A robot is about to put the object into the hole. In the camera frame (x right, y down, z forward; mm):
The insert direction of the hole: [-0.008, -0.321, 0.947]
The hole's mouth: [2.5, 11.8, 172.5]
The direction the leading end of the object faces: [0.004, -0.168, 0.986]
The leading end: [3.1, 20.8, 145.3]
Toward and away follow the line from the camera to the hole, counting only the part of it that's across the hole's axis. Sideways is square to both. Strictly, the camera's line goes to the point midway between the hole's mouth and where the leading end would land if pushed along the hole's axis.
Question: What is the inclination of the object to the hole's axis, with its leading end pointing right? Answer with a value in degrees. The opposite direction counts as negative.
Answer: 0
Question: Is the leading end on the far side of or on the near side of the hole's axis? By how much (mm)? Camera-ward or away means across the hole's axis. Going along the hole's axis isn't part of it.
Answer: near side, 0.2 mm
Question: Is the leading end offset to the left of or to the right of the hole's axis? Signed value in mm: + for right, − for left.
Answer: +0.4
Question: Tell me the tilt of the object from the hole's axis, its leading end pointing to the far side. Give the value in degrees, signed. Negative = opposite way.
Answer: +9
